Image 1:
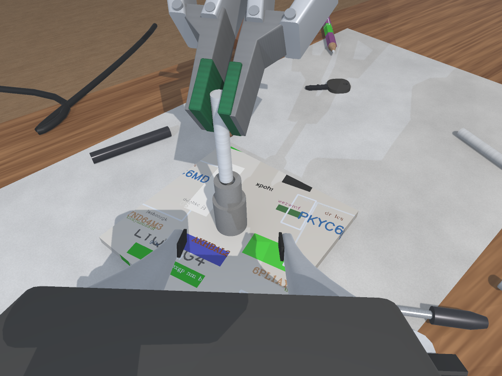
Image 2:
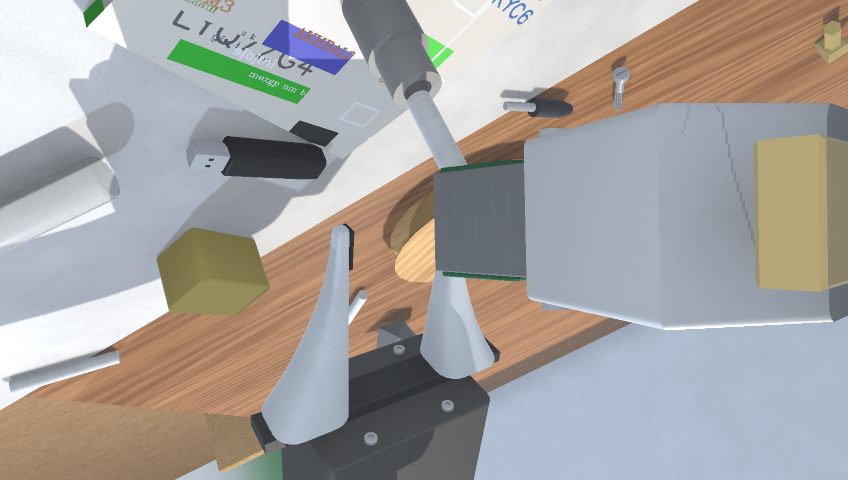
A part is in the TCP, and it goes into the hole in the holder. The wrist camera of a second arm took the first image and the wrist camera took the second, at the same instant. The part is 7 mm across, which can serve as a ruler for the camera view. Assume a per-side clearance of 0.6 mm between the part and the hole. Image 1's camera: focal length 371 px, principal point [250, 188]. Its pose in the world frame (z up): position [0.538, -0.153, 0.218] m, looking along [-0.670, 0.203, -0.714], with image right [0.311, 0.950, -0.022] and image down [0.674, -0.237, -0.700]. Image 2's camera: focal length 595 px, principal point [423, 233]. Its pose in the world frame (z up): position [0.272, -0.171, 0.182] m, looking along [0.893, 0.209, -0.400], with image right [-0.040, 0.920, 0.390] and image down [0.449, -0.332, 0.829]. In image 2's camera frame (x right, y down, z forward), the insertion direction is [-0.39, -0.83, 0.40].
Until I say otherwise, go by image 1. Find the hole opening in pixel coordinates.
[227, 179]
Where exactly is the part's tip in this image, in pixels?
[226, 178]
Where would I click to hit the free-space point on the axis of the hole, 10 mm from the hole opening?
[226, 165]
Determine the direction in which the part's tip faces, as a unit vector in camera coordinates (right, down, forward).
[0.02, 0.70, 0.71]
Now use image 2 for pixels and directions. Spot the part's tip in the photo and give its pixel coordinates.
[418, 99]
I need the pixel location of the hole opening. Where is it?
[417, 90]
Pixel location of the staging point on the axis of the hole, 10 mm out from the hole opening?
[432, 118]
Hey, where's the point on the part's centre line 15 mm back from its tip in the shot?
[440, 141]
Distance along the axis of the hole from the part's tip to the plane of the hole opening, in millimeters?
2 mm
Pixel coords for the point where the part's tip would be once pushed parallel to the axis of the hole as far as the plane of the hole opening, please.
[415, 94]
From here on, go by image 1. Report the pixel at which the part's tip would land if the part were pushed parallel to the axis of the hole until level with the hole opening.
[226, 181]
